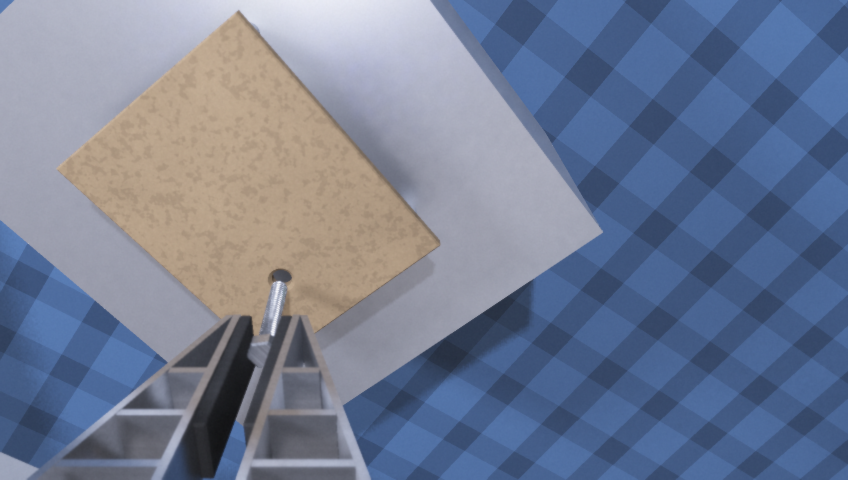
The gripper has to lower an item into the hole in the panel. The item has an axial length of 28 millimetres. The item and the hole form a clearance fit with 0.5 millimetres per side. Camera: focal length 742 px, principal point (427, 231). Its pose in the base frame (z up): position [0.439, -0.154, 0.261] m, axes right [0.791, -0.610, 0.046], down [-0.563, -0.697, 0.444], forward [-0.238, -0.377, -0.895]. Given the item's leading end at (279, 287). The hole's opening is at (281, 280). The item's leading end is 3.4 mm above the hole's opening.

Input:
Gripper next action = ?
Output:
It's lined up and straight, so push it straight in.
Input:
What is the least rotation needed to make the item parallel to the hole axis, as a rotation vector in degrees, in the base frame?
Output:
[0, 0, 0]
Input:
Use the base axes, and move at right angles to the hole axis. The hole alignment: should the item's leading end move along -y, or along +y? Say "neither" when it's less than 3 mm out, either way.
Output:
neither
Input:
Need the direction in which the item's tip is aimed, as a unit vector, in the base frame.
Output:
[0.00, 0.01, -1.00]
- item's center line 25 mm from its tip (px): (264, 348)
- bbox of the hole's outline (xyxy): [271, 271, 291, 288]
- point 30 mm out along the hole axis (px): (262, 351)
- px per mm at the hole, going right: 4.1
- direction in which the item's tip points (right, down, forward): [-0.05, -0.45, 0.89]
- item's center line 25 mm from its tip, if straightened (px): (263, 347)
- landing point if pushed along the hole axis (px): (281, 280)
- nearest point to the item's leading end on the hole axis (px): (279, 287)
